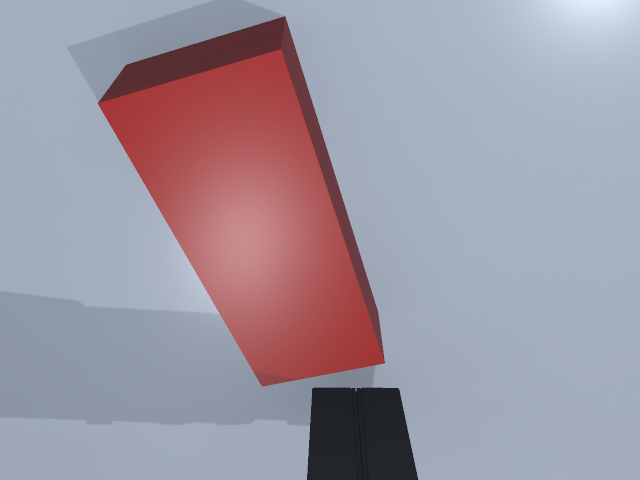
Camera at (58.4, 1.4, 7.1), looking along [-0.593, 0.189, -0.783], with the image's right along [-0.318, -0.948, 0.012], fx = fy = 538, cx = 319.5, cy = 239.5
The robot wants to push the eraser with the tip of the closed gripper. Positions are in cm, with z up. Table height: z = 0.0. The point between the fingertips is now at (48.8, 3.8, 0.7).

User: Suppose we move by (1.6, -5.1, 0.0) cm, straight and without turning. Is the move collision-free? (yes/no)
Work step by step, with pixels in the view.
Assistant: Path of the gripper's tip: (352, 421) to (613, 313)
Height above the table: 0.7 cm to 0.7 cm
Nothing is in the way.
Answer: yes

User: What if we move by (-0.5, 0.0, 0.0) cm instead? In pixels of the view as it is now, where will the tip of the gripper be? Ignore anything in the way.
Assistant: (358, 434)

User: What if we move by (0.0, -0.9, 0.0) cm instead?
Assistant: (394, 413)

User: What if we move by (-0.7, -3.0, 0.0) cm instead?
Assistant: (504, 412)
